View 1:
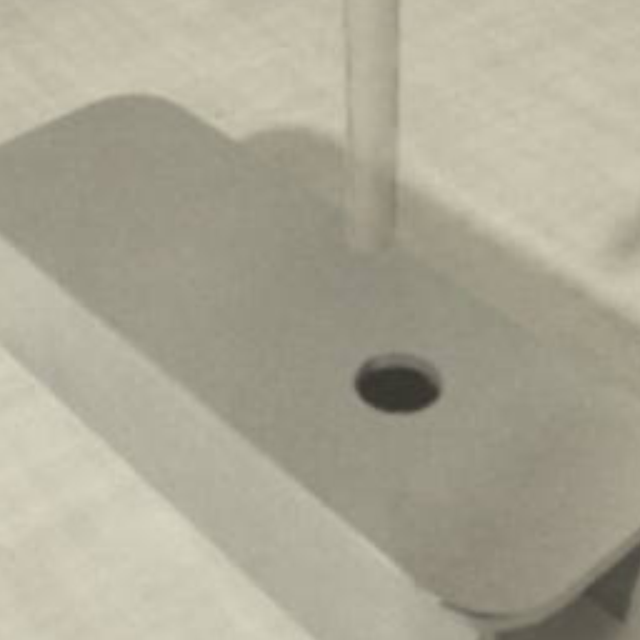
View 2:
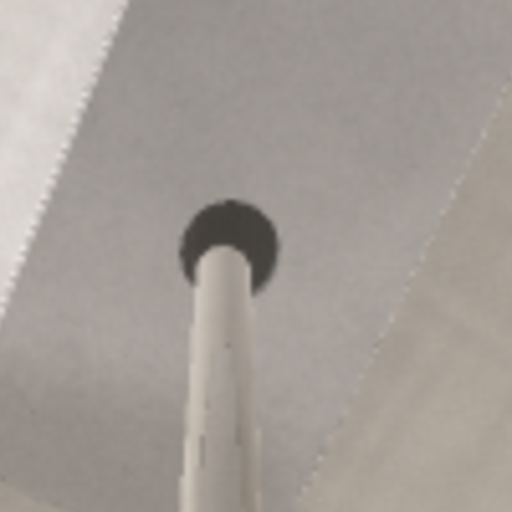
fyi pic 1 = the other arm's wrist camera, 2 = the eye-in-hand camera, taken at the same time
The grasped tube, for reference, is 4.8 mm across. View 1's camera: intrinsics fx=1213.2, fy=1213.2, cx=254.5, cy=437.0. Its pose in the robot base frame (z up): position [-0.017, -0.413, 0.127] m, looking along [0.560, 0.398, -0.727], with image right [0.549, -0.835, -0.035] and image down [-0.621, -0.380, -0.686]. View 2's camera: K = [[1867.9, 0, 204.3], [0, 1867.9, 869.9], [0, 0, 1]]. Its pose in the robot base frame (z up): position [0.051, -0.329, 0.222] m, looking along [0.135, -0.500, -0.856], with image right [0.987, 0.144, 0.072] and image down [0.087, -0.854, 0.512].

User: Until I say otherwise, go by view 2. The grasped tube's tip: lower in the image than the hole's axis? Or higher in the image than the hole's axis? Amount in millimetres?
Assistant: 3.0 mm higher
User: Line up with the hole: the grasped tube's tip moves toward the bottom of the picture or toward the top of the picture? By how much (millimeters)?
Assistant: 3.0 mm down
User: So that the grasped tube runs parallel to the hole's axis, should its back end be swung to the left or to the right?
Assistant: Right
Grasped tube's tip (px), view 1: [372, 236]
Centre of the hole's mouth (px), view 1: [398, 382]
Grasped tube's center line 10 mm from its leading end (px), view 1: [372, 155]
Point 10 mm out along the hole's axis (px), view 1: [403, 315]
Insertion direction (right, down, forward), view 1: [0.03, 0.69, 0.73]
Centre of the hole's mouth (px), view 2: [230, 252]
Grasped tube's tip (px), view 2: [223, 274]
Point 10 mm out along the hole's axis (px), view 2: [239, 276]
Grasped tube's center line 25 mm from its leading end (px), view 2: [222, 347]
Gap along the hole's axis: 21.4 mm
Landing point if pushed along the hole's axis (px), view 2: [206, 222]
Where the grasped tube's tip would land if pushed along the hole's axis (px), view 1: [366, 389]
